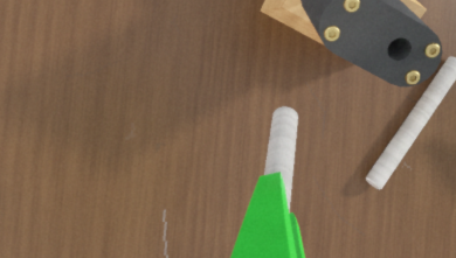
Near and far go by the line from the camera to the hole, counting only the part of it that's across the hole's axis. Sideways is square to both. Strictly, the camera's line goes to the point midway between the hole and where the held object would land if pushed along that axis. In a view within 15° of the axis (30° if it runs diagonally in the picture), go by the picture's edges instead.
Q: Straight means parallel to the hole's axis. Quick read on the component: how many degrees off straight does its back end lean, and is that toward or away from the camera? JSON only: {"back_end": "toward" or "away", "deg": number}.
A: {"back_end": "away", "deg": 2}

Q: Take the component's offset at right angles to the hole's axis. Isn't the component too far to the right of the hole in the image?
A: No

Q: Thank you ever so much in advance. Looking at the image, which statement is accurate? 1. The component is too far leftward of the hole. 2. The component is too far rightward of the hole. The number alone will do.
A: 1

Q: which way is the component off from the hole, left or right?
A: left

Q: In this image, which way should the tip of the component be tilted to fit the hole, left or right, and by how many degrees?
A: Left, 17 degrees

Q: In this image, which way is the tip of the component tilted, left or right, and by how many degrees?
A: Right, 17 degrees
